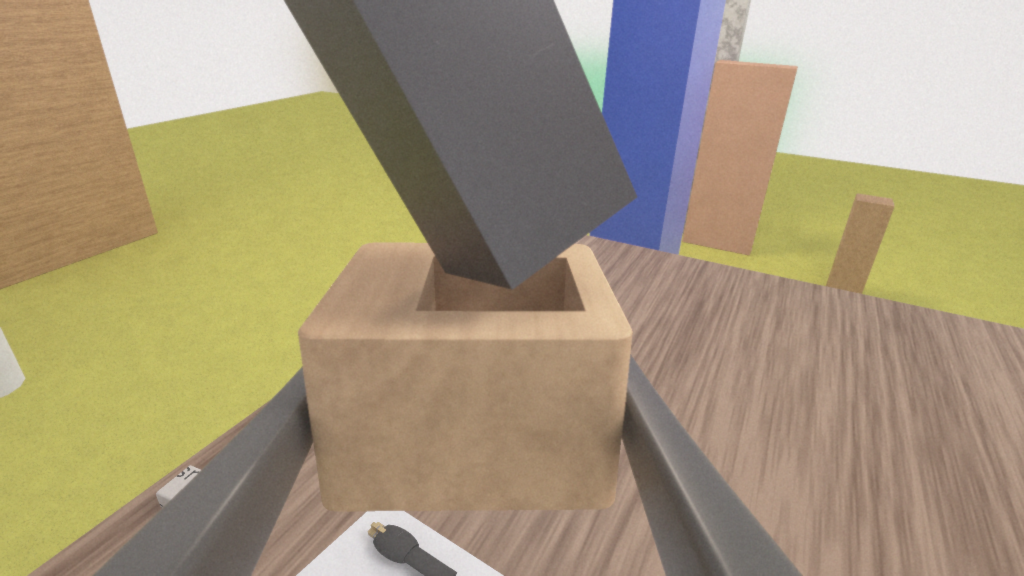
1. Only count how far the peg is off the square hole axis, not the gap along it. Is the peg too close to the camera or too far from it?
Too close
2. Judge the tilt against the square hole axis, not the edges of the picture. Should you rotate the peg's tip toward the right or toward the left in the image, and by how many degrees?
Toward the left, 28°
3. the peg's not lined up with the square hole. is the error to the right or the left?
to the right
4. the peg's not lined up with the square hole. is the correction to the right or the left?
to the left
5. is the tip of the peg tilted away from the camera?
yes
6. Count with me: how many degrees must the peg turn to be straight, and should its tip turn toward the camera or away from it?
2 degrees, toward the camera.
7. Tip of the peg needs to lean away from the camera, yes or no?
No
